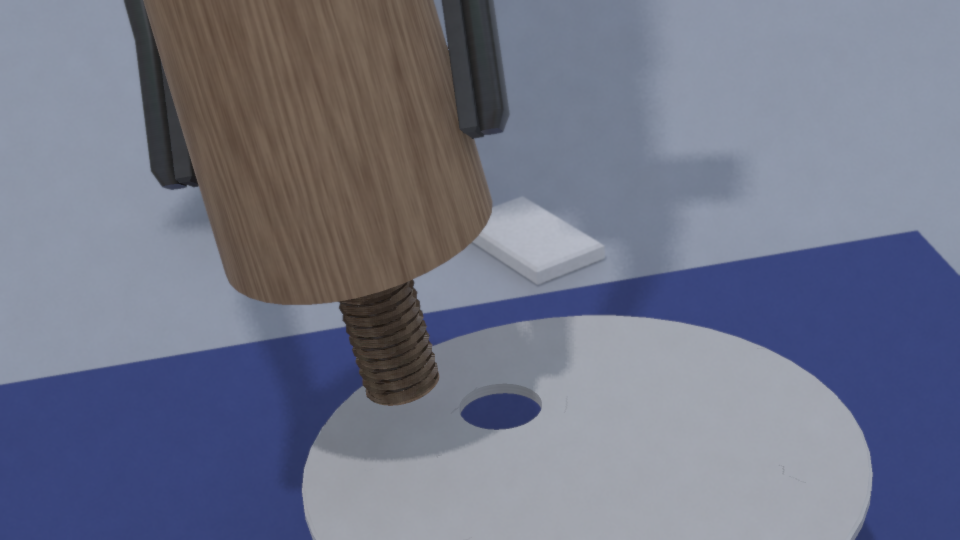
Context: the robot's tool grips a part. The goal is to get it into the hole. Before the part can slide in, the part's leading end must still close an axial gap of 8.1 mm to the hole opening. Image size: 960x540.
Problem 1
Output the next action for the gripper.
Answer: Tilt the part's top 9° right, pivoting on its bottom. Move the part 12 mm right and 6 mm farther from the camera. Then push it straight in.
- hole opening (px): (500, 406)
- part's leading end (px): (403, 385)
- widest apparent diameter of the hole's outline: 83 px
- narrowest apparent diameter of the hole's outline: 46 px
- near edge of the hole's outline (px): (503, 429)
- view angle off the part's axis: 60°
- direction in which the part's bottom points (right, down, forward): [0.23, 0.86, 0.46]
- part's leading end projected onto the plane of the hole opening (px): (408, 438)
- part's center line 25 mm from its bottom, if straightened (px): (386, 212)
